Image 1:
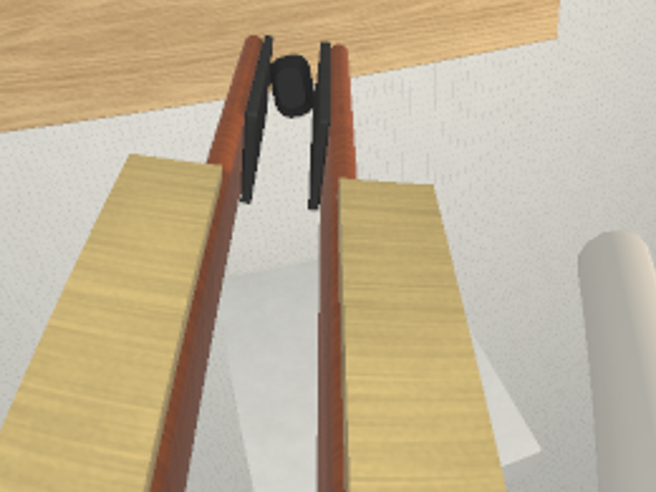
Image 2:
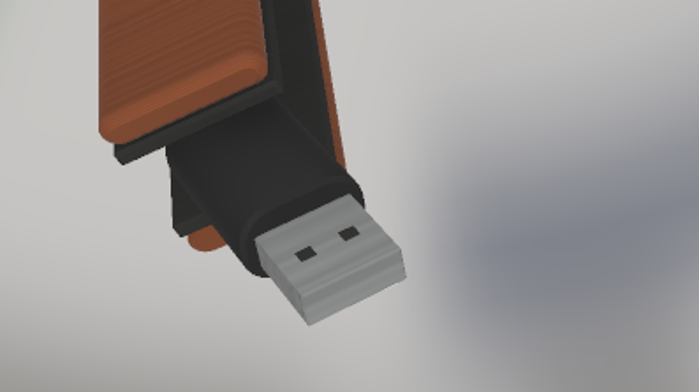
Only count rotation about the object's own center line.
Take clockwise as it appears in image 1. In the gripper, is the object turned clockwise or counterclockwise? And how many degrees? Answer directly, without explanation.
18° counterclockwise

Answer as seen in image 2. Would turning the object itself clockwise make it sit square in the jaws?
No
